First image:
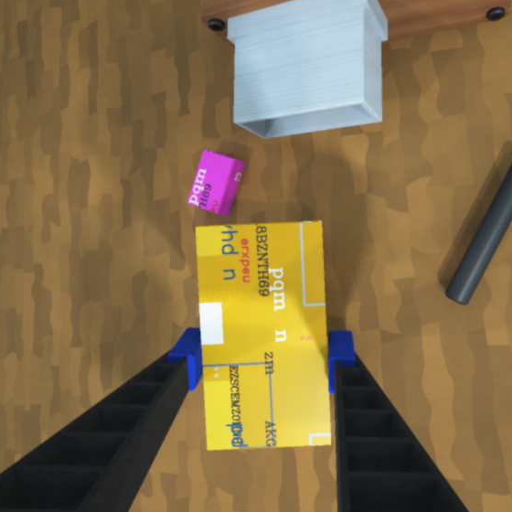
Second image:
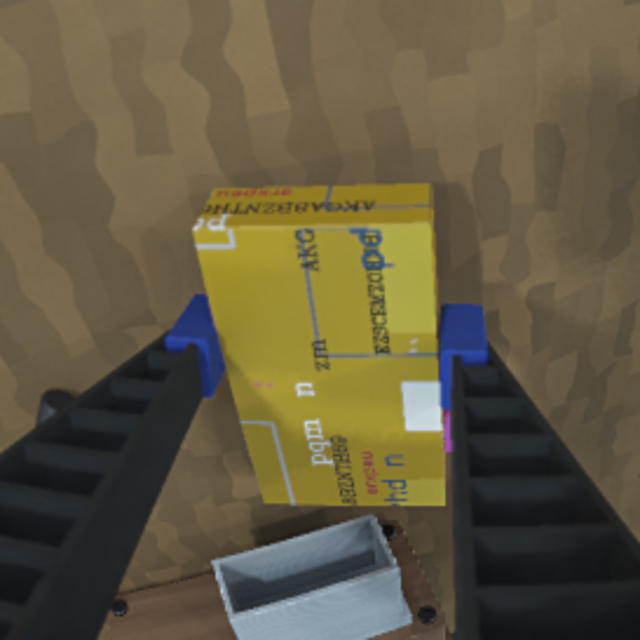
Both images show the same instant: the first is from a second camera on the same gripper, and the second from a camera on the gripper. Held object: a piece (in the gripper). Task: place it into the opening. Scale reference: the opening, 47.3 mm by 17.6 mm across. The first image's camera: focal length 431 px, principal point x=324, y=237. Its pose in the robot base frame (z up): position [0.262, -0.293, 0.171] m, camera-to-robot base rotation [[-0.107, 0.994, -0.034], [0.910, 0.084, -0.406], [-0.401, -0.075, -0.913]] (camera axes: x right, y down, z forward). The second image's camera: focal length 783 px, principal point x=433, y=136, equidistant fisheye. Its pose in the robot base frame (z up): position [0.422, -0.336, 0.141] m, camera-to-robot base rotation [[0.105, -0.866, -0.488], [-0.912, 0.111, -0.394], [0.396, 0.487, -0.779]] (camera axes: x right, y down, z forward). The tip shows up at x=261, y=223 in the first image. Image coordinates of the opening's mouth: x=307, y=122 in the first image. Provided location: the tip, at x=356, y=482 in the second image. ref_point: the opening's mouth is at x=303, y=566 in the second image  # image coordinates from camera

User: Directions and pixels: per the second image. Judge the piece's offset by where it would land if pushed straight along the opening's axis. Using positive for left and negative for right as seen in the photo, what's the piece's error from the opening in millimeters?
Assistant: -19 mm
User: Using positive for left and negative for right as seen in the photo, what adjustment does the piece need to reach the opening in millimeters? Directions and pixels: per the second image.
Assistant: +19 mm
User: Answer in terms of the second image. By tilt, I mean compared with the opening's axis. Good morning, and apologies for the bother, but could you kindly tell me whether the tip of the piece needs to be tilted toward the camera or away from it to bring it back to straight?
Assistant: Away
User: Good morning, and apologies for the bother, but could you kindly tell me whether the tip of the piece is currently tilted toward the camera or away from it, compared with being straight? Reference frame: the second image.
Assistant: Toward
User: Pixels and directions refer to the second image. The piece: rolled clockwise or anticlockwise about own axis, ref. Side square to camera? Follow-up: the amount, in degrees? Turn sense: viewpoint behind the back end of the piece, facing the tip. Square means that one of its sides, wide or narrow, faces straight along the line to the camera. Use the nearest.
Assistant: 12° clockwise
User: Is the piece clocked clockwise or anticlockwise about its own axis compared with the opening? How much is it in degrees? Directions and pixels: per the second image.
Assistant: 24° clockwise
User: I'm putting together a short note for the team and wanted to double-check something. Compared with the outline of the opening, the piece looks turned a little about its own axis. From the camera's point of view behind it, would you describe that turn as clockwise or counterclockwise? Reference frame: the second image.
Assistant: Clockwise
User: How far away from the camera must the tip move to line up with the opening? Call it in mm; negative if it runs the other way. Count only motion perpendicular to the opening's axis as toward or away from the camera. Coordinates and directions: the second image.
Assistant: -2
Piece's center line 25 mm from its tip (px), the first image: x=264, y=288
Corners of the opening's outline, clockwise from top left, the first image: x=240, y=123, x=360, y=104, x=376, y=121, x=265, y=137
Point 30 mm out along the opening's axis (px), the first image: x=307, y=202
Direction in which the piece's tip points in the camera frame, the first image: [-0.04, -1.00, -0.04]
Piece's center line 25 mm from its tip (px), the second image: x=345, y=416
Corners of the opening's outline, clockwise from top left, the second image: x=218, y=563, x=370, y=518, x=391, y=565, x=233, y=614
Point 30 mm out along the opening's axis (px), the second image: x=289, y=515
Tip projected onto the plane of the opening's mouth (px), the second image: x=365, y=548
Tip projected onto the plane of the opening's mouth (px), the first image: x=262, y=128
